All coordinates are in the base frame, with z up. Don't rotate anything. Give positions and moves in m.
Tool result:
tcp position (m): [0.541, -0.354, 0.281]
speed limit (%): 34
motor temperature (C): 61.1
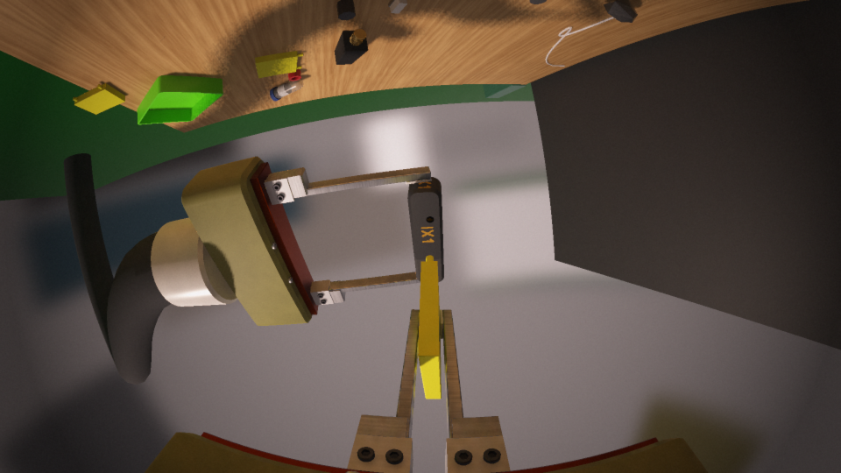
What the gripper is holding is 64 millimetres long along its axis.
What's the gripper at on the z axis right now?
0.281
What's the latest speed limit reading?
34%
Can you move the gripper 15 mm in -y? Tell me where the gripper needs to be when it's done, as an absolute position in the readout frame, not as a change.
[0.541, -0.369, 0.281]
